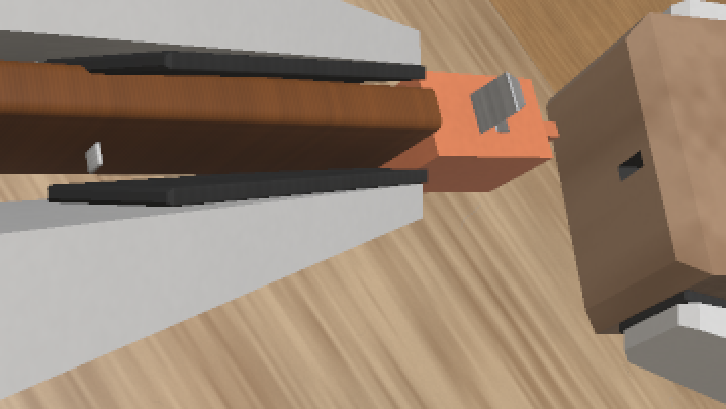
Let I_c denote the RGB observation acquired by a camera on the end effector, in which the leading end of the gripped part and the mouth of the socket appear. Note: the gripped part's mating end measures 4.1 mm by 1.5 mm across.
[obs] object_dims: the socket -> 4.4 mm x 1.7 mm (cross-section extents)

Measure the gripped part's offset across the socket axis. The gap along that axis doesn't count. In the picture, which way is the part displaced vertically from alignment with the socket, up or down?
Up

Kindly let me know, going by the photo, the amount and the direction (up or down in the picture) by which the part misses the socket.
Up, 2 mm

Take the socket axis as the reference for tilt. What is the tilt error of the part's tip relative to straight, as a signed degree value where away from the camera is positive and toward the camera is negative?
+15°

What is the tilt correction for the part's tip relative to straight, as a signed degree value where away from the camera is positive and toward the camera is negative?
-15°

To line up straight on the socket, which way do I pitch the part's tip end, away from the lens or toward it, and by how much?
Toward the lens, 15°

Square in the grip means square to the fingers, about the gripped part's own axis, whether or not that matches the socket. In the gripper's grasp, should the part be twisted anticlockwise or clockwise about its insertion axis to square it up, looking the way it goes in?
Clockwise

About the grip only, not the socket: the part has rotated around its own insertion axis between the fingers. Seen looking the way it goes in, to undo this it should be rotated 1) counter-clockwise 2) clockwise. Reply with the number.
2

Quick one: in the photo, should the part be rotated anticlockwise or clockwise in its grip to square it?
It should be rotated clockwise in its grip.

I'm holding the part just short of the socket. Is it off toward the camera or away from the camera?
It's off toward the camera.

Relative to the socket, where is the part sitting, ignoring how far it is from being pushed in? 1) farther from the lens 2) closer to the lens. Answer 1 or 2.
2

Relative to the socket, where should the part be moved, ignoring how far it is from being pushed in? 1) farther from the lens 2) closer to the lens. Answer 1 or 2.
1
